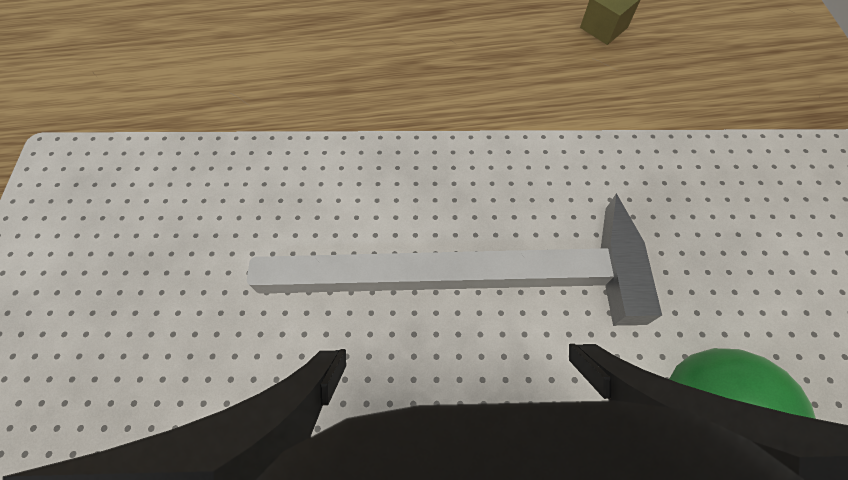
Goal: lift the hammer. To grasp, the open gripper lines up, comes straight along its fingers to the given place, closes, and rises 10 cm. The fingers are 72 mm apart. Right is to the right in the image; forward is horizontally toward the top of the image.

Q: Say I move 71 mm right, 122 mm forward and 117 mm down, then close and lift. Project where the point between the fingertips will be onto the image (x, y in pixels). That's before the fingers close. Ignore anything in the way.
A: [550, 203]

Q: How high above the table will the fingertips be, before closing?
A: 8 mm

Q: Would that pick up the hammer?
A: No
